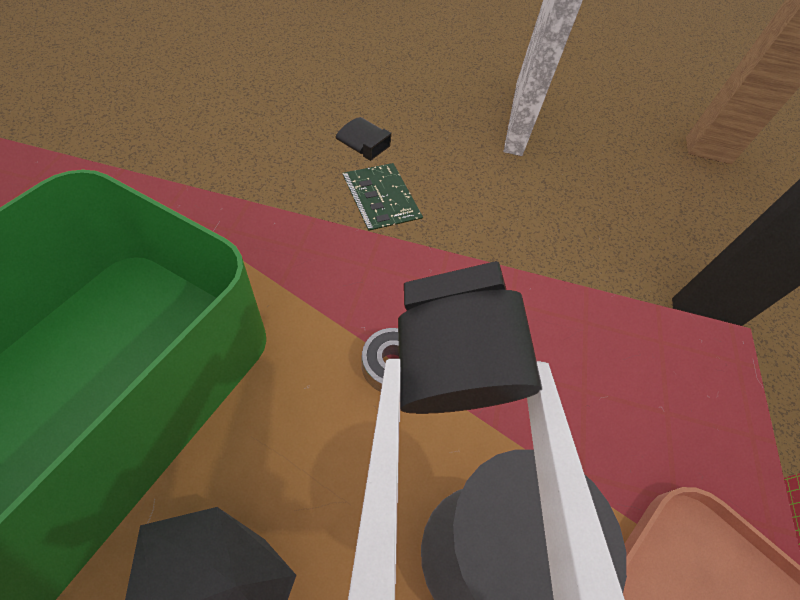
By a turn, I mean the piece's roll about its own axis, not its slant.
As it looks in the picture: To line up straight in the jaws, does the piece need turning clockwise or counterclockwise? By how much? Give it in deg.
Clockwise, 19 degrees
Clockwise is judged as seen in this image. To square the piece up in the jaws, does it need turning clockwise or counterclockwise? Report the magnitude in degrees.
Clockwise, 19 degrees
